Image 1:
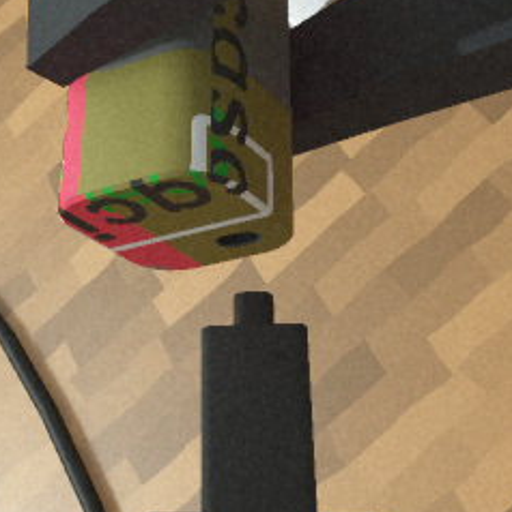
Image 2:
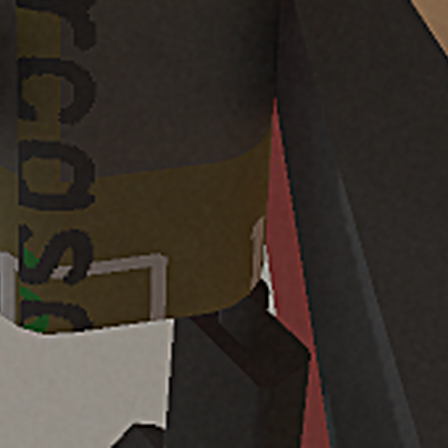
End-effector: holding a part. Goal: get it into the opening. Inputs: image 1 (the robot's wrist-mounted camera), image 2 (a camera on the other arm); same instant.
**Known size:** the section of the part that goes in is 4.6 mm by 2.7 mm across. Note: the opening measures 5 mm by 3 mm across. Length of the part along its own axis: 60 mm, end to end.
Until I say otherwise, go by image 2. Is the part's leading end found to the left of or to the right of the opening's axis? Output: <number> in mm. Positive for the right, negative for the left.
4.2
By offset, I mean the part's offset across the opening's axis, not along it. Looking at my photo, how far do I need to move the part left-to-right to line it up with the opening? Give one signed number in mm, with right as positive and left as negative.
-4.2 mm
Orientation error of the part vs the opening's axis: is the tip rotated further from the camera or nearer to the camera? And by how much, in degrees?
further, 4 degrees
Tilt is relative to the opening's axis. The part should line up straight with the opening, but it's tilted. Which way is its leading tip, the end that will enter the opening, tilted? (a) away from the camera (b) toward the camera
a
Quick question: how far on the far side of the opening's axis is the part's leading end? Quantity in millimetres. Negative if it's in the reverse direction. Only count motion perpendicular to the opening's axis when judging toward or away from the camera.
2.0
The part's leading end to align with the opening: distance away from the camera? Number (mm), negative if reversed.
-2.0
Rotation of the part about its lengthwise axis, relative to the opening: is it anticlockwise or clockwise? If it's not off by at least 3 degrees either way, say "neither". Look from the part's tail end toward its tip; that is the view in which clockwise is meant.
clockwise
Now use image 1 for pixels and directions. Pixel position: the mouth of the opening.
[238, 239]
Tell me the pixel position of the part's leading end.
[253, 296]
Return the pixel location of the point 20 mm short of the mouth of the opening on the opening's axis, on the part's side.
[238, 416]
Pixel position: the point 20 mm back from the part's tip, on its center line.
[258, 471]
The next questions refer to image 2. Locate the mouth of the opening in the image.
[196, 246]
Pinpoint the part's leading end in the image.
[245, 280]
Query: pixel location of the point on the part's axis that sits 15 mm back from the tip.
[232, 423]
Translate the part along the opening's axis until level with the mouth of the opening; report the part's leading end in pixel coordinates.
[248, 232]
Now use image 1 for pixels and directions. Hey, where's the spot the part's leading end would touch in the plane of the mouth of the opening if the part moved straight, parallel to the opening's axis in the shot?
[253, 254]
